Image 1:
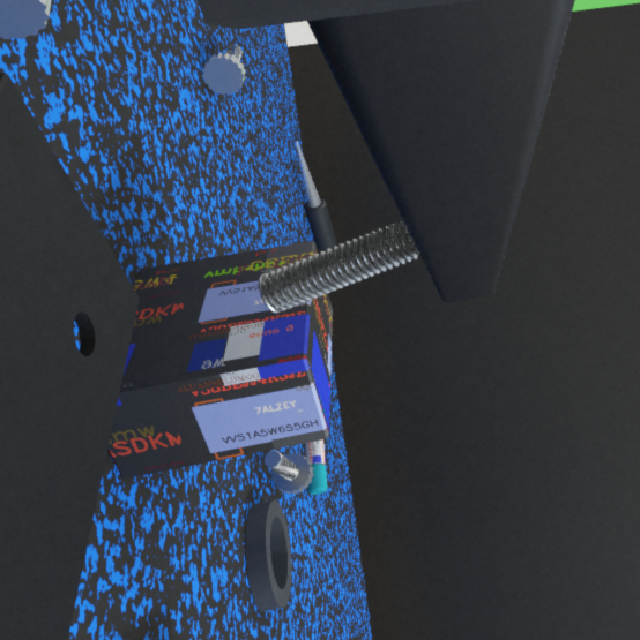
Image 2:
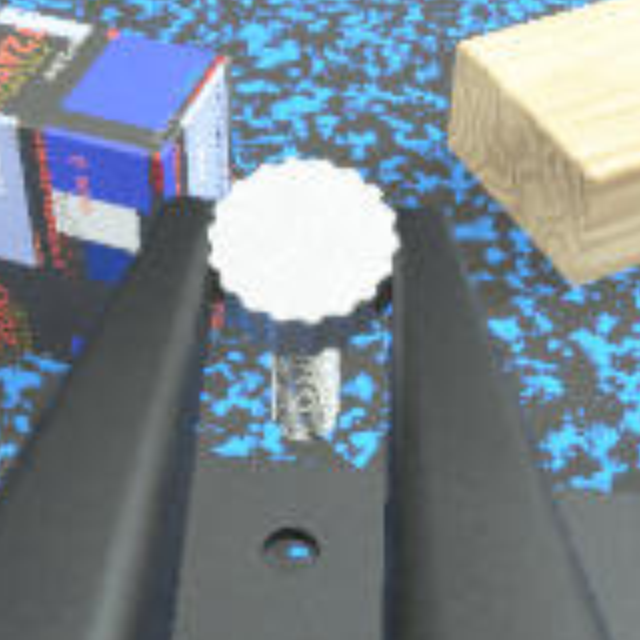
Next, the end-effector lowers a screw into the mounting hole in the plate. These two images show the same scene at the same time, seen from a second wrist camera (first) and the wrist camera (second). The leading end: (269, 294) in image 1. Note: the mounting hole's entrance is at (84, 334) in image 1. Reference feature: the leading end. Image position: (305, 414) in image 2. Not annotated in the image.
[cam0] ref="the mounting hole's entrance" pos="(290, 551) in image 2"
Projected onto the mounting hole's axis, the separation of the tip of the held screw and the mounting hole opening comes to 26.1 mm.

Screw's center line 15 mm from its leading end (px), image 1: (367, 255)
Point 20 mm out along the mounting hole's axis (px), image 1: (232, 308)
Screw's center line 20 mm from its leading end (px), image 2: (303, 315)
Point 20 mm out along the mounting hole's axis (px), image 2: (291, 429)
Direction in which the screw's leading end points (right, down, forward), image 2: [0.02, 0.49, 0.87]
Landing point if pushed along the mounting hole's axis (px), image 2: (302, 578)
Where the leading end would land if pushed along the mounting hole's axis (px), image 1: (71, 327)
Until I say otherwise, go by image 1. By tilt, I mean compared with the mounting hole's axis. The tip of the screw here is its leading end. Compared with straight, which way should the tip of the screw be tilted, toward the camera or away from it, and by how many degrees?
Toward the camera, 13°
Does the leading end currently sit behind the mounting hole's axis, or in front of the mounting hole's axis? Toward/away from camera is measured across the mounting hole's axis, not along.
In front
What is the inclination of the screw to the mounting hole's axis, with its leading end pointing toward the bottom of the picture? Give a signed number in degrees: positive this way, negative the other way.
11
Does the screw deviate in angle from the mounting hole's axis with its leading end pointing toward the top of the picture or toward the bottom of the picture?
Down
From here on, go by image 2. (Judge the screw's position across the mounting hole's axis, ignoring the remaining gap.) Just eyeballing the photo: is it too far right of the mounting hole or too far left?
It's too far right.
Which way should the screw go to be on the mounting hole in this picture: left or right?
left
